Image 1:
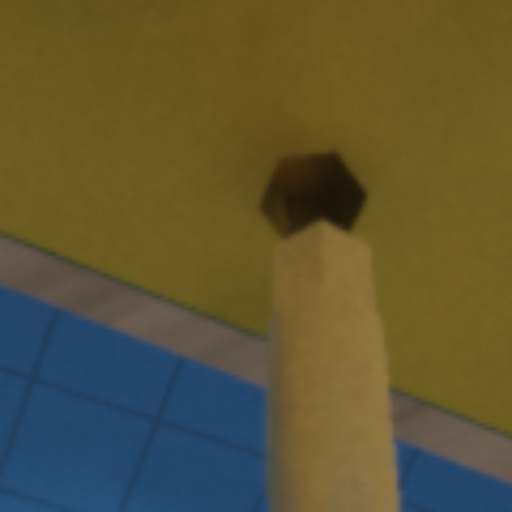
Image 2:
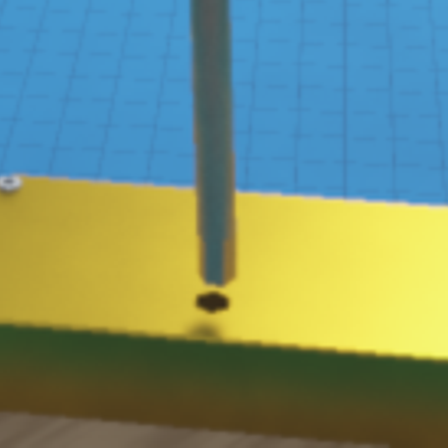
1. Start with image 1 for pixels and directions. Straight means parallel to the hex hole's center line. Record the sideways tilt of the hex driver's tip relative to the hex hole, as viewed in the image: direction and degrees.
Right, 2°
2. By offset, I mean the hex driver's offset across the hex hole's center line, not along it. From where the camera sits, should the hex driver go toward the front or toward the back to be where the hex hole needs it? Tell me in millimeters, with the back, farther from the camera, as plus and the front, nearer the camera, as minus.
-2 mm
